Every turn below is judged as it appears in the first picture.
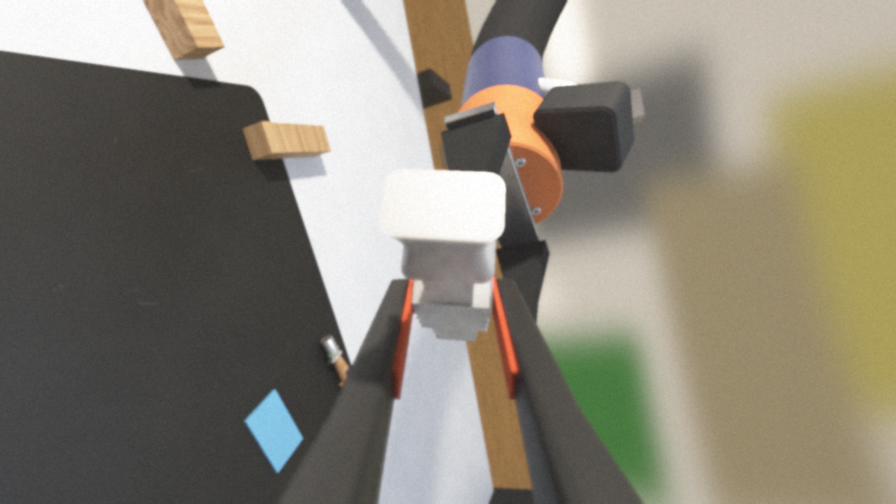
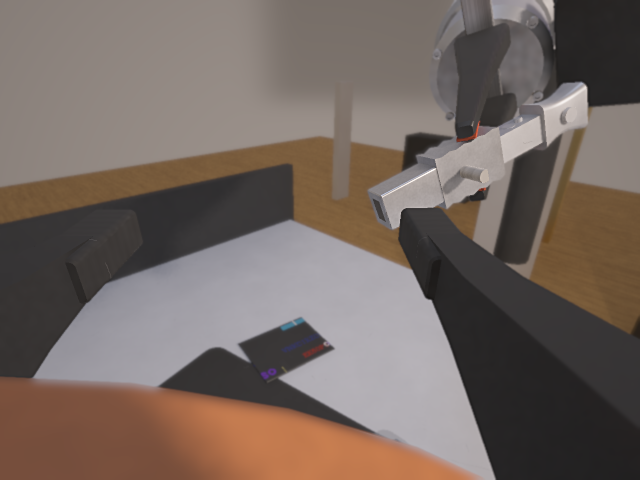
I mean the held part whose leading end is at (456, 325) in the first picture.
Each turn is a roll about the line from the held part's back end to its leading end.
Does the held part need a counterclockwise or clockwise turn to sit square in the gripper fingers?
Counterclockwise
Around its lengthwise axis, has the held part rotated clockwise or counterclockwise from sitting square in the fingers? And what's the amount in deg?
4° clockwise
